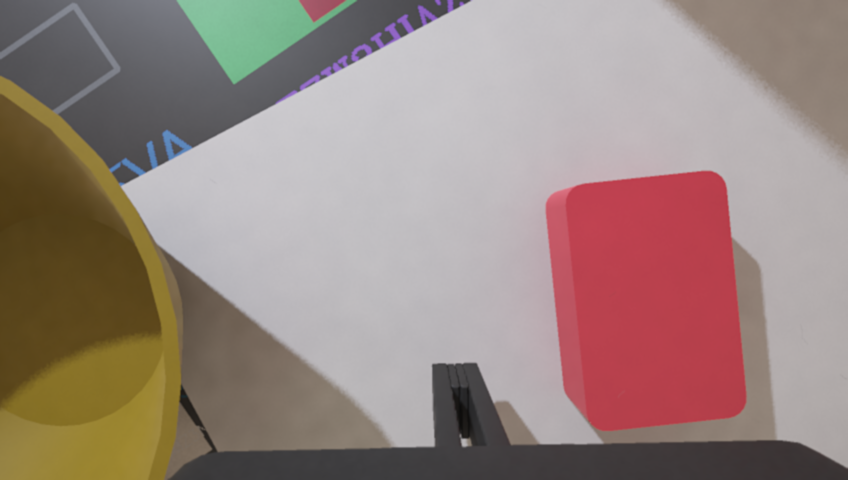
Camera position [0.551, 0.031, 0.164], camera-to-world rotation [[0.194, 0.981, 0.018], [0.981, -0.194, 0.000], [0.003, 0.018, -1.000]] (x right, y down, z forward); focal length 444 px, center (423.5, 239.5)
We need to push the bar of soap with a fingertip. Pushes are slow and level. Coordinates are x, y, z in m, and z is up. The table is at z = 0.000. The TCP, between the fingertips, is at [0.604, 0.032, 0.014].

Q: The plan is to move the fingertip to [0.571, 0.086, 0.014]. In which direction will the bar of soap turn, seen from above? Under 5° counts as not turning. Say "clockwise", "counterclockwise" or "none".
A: clockwise

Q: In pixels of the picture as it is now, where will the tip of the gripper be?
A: [593, 259]

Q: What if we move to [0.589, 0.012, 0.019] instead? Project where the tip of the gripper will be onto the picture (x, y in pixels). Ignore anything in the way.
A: [388, 358]

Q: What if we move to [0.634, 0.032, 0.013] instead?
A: [471, 471]

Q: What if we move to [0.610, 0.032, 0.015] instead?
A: [458, 403]

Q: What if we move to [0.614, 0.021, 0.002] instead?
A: [428, 406]

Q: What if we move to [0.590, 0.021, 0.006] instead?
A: [415, 344]

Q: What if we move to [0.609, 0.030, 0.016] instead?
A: [451, 403]
